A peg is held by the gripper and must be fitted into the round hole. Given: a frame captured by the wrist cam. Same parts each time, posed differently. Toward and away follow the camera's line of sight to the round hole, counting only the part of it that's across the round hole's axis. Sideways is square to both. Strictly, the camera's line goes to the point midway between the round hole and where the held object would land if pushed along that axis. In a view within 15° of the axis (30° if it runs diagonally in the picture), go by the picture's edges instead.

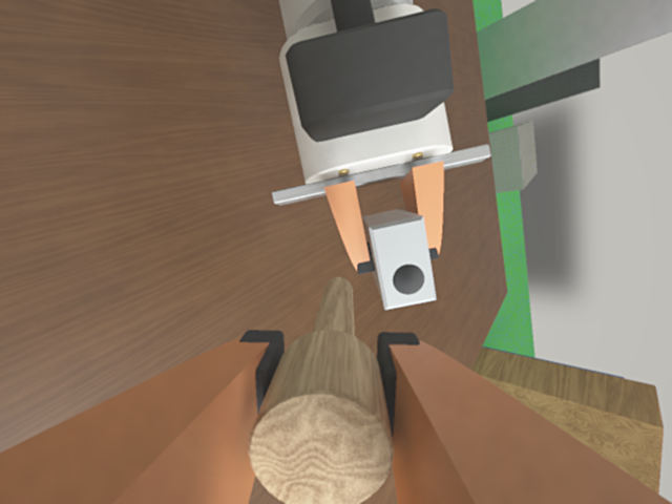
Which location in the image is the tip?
(338, 290)
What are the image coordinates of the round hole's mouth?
(408, 279)
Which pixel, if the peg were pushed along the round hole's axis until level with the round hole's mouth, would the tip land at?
(339, 283)
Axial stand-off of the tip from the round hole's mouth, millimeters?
9.7 mm

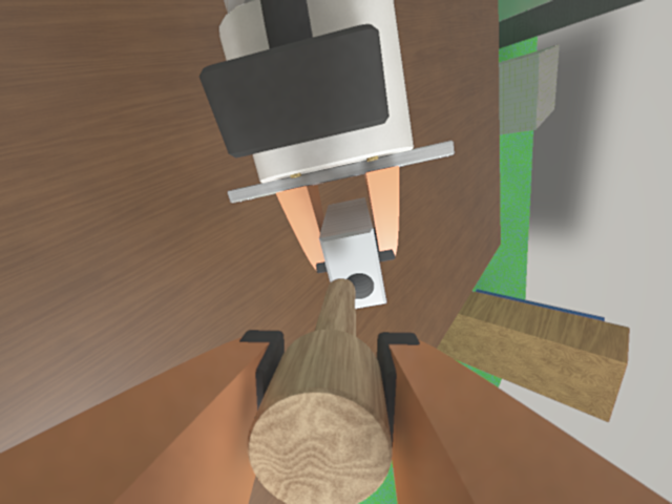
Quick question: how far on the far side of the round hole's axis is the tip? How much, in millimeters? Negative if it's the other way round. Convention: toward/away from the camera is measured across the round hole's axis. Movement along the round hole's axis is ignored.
-5.5
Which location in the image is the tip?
(341, 291)
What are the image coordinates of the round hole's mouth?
(359, 286)
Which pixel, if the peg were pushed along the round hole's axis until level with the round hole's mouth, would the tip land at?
(341, 275)
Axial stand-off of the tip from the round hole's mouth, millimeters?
13.1 mm

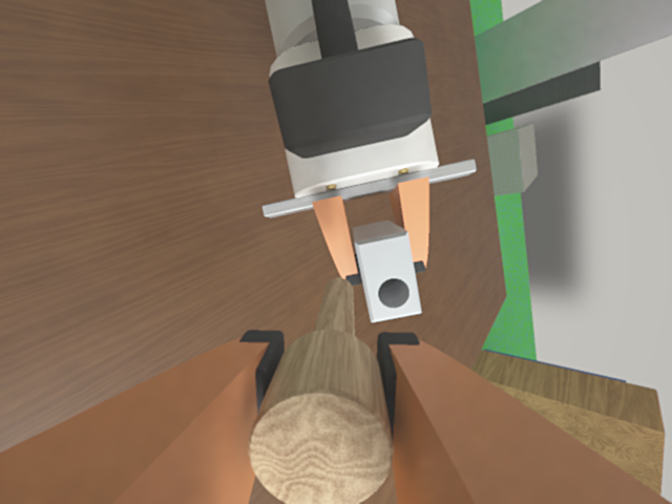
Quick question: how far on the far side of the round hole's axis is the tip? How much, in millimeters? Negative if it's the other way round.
-9.6
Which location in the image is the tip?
(339, 291)
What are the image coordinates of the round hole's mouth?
(393, 293)
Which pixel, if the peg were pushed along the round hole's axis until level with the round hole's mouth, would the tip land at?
(339, 282)
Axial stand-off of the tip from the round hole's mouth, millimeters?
10.7 mm

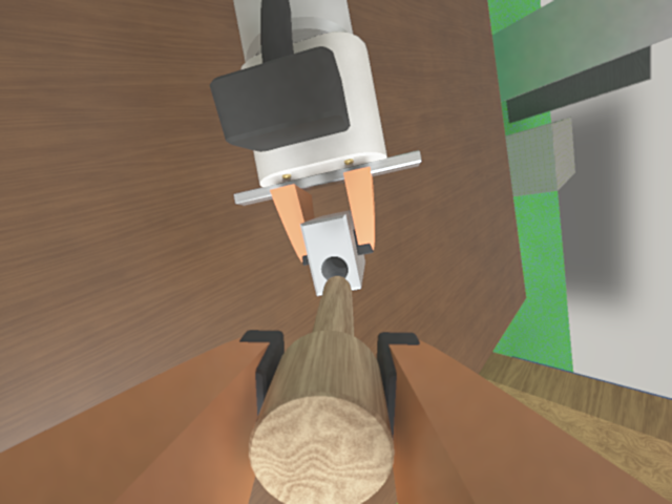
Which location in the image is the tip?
(337, 289)
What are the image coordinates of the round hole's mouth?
(334, 269)
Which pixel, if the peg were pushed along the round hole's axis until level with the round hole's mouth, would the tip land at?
(344, 271)
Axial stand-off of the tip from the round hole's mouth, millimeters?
27.1 mm
